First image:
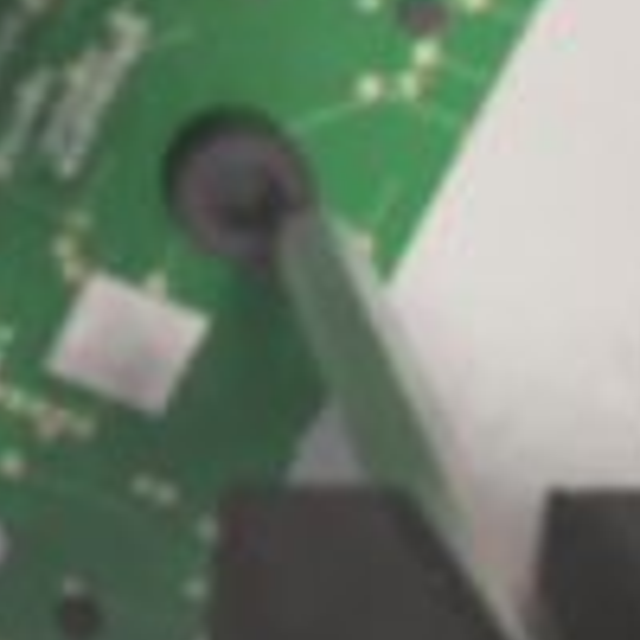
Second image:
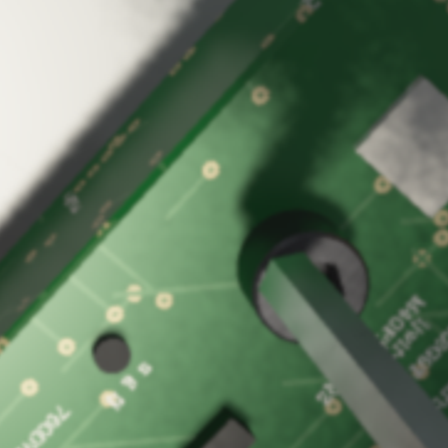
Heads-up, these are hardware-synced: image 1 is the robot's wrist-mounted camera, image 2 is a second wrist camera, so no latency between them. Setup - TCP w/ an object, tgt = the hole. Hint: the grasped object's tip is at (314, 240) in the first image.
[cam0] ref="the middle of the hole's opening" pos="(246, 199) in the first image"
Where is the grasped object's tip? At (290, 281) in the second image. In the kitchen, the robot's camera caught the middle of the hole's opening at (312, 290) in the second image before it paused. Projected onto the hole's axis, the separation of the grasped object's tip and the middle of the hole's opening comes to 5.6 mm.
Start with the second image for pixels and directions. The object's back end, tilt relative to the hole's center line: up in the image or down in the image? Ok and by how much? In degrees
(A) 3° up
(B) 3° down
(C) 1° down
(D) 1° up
B
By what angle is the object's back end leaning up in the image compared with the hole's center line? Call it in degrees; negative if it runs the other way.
-3
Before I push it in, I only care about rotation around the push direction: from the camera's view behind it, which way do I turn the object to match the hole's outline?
Clockwise
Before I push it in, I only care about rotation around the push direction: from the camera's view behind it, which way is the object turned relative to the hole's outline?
Counterclockwise
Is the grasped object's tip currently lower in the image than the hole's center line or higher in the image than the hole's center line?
Higher
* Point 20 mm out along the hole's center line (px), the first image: (296, 284)
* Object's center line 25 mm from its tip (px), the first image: (362, 348)
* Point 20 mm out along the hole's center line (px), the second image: (369, 364)
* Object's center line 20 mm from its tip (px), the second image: (361, 369)
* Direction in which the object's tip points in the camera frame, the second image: [-0.10, -0.40, 0.91]
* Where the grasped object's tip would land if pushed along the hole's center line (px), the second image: (276, 262)
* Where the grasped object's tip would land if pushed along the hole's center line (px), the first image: (299, 217)
